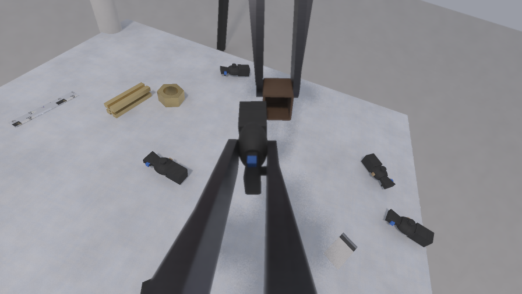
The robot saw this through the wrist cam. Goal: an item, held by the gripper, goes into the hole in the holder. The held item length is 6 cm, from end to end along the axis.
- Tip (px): (253, 110)
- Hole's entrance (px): (277, 108)
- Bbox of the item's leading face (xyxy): [240, 100, 265, 119]
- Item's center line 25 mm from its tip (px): (253, 137)
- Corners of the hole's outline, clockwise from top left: (265, 96), (291, 97), (289, 119), (264, 118)
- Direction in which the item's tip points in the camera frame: [-0.02, -0.76, 0.65]
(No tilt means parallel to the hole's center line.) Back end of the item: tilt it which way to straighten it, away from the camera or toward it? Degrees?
Toward the camera, 6.8°
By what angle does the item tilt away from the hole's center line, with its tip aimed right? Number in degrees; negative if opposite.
-1.5
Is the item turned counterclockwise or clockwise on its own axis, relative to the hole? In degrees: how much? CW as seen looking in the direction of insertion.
Counterclockwise, 1.6 deg
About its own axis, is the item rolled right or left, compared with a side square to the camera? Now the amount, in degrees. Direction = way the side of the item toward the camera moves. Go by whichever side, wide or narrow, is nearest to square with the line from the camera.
Left, 2.4 deg
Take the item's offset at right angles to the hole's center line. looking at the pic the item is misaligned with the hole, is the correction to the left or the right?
to the right
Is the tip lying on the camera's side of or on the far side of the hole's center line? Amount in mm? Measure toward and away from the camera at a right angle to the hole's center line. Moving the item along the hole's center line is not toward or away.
Far side, 0.8 mm
